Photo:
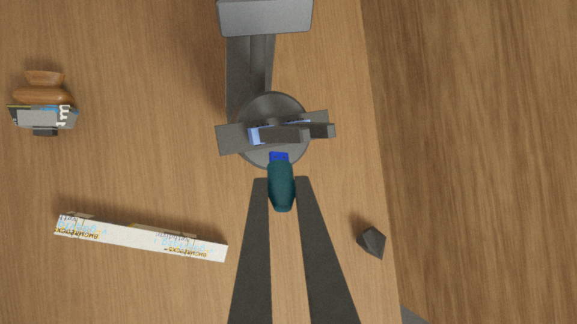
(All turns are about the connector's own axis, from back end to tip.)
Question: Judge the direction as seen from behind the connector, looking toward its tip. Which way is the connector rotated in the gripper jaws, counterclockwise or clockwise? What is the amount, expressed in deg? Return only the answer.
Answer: 11 degrees clockwise

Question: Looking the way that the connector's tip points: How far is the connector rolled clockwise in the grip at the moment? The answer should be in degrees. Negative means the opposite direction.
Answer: 11
